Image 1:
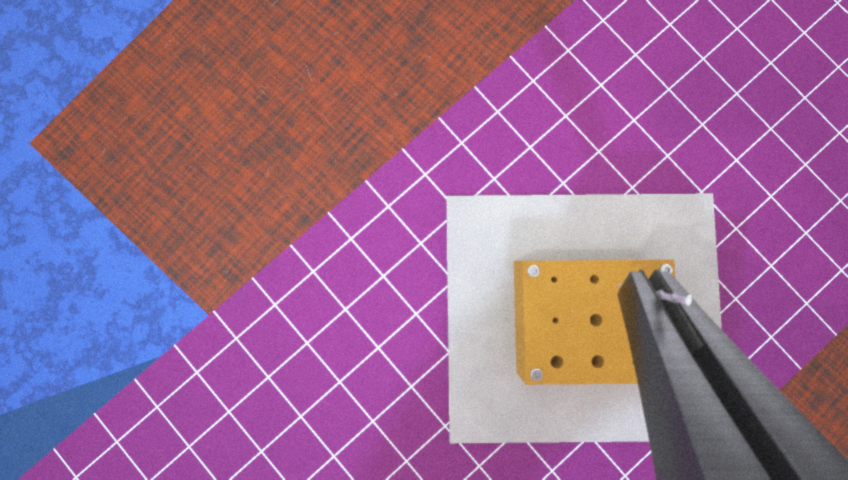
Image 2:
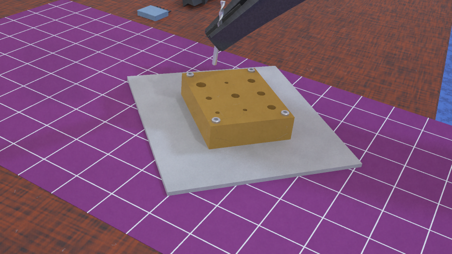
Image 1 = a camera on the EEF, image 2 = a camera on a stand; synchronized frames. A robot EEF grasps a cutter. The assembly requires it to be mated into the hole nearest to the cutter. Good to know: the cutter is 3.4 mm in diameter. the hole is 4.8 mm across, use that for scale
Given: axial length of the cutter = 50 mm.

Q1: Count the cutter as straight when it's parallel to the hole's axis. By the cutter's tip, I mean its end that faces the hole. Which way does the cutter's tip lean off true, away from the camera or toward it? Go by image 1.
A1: Away
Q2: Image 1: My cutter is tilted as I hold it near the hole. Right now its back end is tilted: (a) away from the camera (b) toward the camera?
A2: b
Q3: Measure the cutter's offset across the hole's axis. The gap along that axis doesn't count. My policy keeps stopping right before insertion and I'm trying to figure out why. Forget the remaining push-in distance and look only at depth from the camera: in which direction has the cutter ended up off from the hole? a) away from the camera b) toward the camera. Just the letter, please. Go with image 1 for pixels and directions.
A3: b
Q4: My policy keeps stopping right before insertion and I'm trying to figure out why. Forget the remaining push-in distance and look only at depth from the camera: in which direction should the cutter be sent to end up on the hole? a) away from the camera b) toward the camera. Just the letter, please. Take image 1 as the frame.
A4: a
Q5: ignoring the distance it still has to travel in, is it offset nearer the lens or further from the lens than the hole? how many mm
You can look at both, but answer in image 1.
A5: nearer the lens, 1 mm
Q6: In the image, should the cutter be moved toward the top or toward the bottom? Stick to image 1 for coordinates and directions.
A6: Top
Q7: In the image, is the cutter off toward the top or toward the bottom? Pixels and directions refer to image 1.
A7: Bottom
